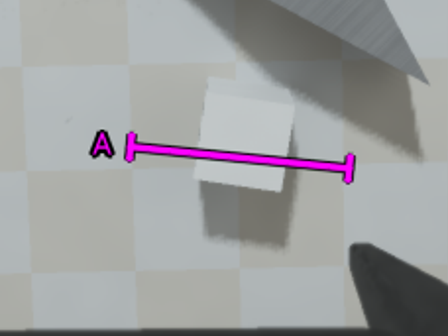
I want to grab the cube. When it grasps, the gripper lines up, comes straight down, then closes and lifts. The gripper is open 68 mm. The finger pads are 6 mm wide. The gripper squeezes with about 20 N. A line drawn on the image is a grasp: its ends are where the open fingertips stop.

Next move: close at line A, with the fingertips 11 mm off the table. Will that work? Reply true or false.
true
